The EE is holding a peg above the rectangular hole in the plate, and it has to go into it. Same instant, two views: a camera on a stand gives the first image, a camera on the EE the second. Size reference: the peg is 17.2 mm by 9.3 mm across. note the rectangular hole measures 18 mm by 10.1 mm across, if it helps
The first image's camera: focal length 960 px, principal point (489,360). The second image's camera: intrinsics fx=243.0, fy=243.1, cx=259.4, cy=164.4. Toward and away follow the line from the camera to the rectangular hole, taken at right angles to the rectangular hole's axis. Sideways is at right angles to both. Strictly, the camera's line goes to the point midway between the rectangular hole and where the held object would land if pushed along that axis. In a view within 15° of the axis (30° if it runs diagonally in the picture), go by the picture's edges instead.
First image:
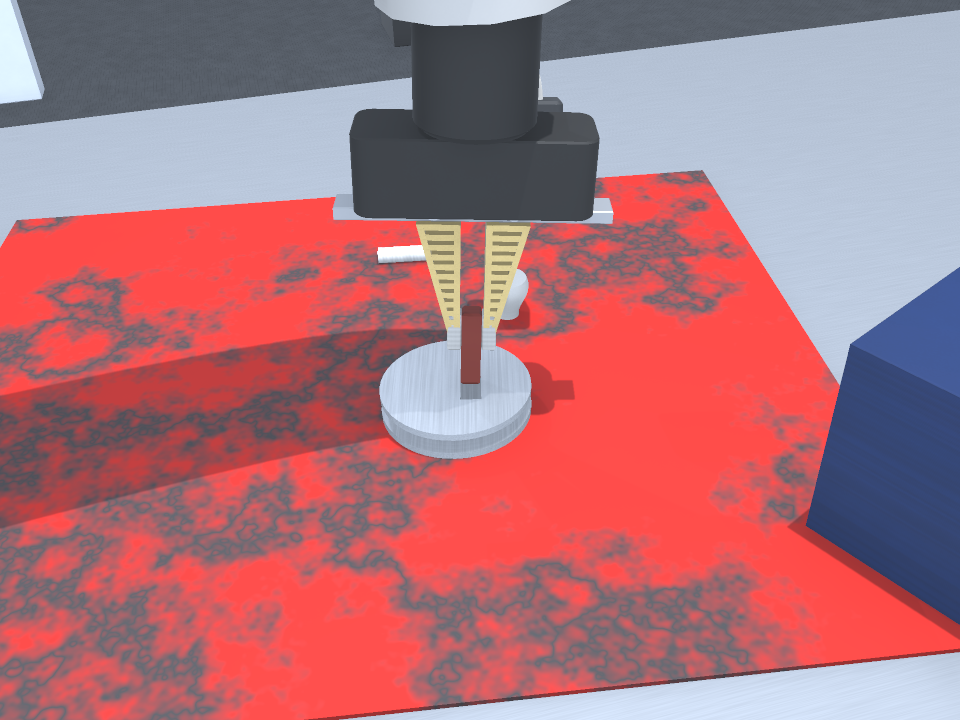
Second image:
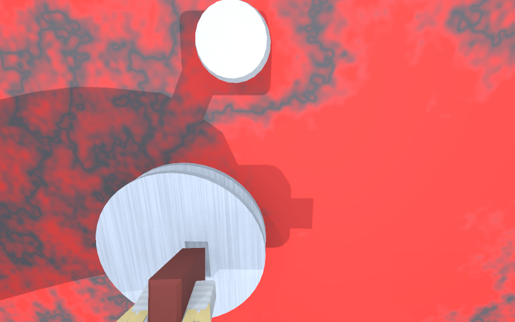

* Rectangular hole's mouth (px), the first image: (470,387)
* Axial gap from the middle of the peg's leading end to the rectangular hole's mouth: 5.4 mm
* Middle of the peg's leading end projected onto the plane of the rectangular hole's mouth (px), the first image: (470,387)
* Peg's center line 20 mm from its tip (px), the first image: (471,339)
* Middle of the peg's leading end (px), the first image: (470,379)
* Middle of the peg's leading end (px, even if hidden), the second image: (194,268)
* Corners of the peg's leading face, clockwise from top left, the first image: (463,374), (477,374), (477,384), (462,383)
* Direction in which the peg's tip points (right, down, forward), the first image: [-0.03, 0.96, 0.29]
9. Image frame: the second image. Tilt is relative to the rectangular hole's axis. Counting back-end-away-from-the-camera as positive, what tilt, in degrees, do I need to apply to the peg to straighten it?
20 degrees
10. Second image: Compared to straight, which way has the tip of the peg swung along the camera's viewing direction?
Away from the camera
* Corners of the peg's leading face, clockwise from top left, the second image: (185,250), (202,249), (202,286), (185,287)
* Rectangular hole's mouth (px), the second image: (198,259)
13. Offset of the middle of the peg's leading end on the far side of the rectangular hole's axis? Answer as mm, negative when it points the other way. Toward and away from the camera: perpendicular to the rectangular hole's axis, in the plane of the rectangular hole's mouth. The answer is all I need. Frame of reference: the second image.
0.3
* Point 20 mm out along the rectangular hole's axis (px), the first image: (469,354)
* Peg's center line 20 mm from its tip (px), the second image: (179,289)
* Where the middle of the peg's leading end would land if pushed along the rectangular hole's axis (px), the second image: (198,259)
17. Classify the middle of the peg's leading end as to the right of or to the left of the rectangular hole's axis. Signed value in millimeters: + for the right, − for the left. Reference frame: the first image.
0.0
